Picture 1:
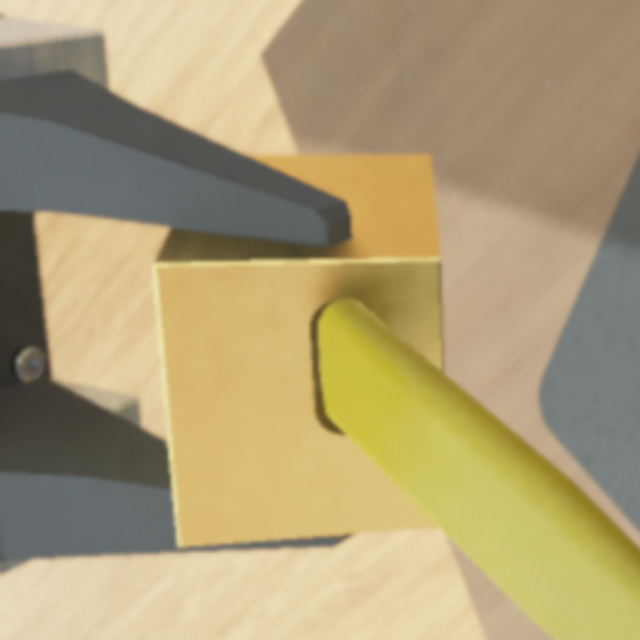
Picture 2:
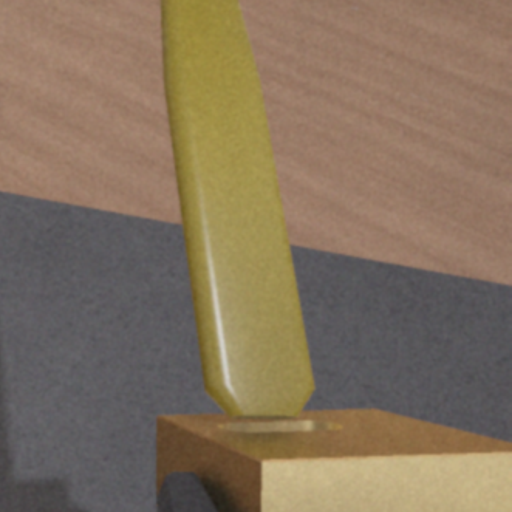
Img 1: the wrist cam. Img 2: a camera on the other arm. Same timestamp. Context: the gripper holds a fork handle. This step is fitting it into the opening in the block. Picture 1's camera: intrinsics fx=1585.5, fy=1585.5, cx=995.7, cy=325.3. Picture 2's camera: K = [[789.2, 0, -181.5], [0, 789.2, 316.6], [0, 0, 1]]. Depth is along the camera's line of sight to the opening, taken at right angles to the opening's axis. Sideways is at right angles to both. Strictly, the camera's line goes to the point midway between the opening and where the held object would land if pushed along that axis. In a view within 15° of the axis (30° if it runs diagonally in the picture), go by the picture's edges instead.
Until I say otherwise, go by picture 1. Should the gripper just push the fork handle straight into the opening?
No. Swing the fork handle's tail end 22° to the left, pivoting on its leading end. Move the fork handle 1.2 mm to the right and 2.8 mm further from the camera. Then slide it straight in.
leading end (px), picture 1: (333, 349)
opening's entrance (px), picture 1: (342, 368)
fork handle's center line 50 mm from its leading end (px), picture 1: (530, 530)
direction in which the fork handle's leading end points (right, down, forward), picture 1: [-0.65, -0.32, 0.69]
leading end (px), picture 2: (263, 417)
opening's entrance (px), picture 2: (280, 426)
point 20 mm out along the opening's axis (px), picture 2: (280, 286)
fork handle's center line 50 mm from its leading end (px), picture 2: (215, 110)
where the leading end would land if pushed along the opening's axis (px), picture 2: (263, 428)
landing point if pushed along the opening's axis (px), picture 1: (333, 345)
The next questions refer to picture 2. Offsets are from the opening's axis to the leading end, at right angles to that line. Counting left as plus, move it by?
-2.1 mm
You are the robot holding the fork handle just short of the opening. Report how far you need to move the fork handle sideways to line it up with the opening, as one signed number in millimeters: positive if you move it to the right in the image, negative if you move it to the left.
+2.1 mm
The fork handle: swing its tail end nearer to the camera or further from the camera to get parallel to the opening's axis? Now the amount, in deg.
nearer, 20°
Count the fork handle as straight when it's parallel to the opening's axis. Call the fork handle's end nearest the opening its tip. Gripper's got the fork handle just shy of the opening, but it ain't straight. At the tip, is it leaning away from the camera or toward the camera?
Toward
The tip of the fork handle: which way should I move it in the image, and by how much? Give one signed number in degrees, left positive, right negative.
8°
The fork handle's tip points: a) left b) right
b
